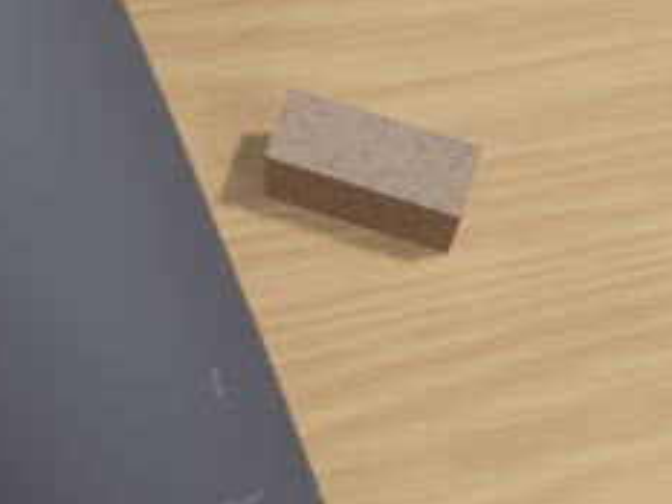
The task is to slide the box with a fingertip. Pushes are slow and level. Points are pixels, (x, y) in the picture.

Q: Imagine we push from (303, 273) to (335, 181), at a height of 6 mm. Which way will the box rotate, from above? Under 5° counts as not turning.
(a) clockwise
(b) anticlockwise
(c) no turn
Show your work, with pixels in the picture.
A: In the picture, it goes mostly up.
The center of mass is at (370, 172). Projected to the push's height, it's at (367, 185).
The push's line passes left of the center of mass.
Pushing up, left of the center of mass, turns it clockwise.
Answer: a
